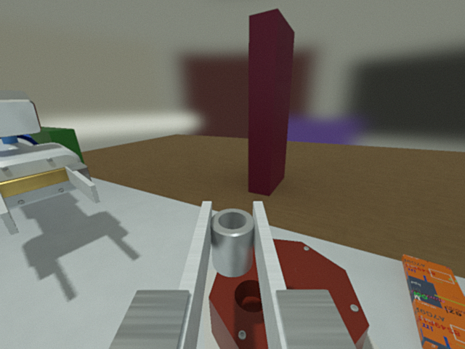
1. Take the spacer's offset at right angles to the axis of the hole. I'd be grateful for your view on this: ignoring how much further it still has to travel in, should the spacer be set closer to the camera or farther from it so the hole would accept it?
farther

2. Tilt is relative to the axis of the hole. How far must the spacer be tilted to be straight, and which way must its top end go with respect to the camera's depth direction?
3 degrees, top end away from the camera

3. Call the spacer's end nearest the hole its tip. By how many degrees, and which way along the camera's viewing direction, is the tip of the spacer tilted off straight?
3° away from the camera

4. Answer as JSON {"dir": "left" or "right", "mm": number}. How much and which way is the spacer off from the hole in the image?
{"dir": "left", "mm": 11.8}

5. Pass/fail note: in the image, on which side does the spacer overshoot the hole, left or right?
Left

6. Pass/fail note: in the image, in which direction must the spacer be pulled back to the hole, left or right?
Right
